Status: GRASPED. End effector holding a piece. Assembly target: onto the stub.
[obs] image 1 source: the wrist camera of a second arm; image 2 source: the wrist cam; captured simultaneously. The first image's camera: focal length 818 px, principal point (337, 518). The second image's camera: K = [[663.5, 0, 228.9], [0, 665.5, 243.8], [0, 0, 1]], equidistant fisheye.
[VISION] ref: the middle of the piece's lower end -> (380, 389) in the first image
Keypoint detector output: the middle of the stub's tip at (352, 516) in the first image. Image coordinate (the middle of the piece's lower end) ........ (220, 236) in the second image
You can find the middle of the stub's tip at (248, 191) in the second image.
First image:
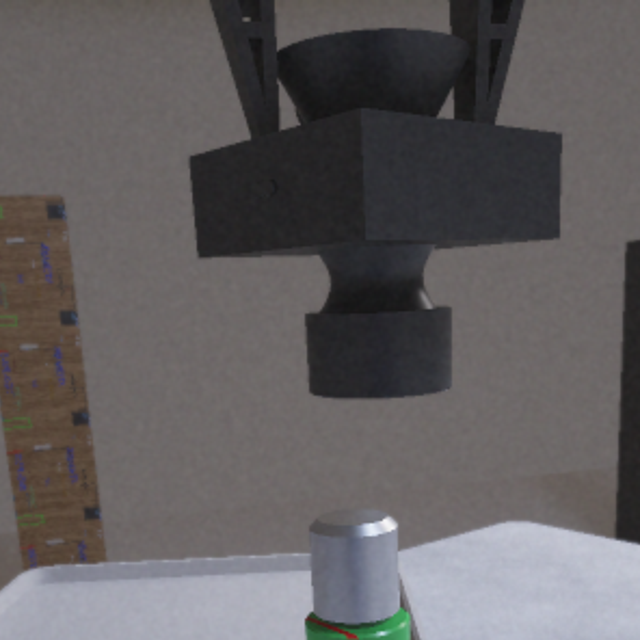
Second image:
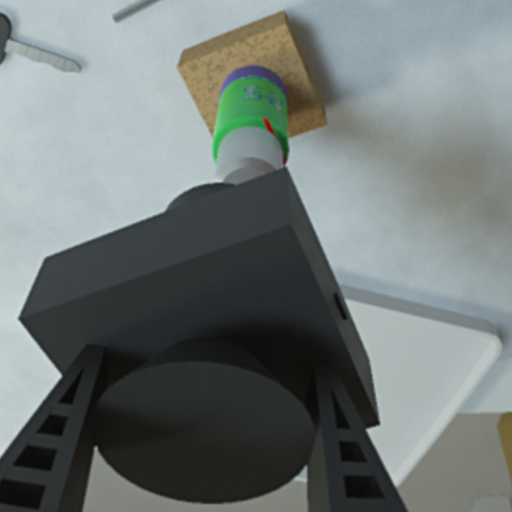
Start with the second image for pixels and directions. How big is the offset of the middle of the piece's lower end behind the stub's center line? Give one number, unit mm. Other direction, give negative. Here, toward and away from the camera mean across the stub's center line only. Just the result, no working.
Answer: -3.9
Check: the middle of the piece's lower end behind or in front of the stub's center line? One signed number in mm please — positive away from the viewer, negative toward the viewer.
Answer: -3.9
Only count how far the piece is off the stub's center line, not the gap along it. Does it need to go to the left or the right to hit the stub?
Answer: right
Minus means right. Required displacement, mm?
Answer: -6.0 mm
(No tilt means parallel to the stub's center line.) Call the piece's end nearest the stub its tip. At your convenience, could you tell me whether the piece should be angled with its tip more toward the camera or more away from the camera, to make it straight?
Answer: Toward
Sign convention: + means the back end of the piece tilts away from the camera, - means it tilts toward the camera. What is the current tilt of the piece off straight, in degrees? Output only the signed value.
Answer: -2
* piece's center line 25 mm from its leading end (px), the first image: (376, 261)
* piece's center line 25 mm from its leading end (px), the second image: (214, 304)
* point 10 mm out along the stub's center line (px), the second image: (247, 212)
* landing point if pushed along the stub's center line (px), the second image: (227, 177)
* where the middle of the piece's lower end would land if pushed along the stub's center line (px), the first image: (384, 518)
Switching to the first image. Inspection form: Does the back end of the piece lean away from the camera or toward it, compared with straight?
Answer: The back end leans 2° toward the camera.
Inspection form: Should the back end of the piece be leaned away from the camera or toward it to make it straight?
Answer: The back end should be leaned 2° away from the camera.
